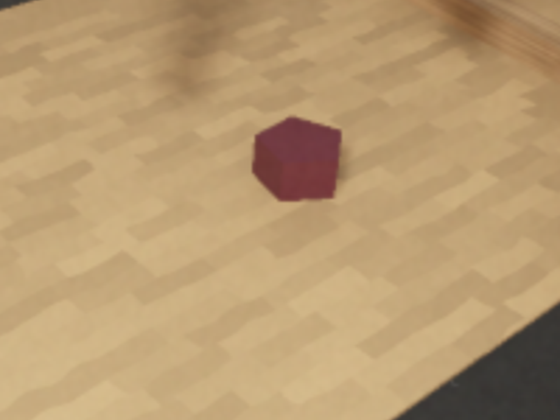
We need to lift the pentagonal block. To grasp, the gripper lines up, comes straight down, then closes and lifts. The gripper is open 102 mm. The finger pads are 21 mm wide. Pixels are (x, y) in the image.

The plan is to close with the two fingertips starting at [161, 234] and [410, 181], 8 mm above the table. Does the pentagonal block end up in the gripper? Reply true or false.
false
